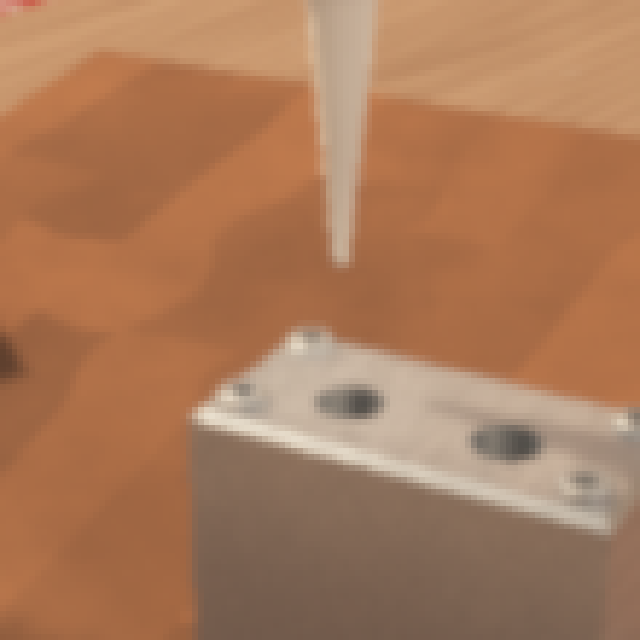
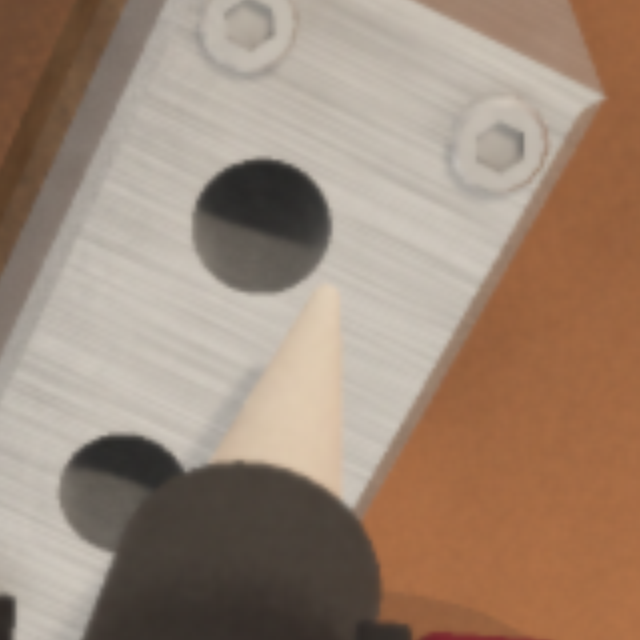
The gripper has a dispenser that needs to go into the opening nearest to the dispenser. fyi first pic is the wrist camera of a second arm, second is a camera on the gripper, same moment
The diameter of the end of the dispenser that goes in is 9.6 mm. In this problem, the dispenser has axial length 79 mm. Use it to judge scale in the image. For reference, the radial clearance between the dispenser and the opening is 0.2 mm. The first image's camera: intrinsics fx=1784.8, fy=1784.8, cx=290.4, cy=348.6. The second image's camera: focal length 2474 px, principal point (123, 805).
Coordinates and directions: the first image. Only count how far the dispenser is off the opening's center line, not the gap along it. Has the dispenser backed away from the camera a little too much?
Yes
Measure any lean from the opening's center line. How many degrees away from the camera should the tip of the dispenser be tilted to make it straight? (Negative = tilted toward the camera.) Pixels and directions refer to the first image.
-6°
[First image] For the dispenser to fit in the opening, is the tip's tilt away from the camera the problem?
Yes
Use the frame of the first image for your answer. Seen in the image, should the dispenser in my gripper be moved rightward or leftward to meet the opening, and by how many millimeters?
Rightward, 2 mm
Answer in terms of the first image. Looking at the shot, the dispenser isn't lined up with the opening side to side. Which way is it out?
Left
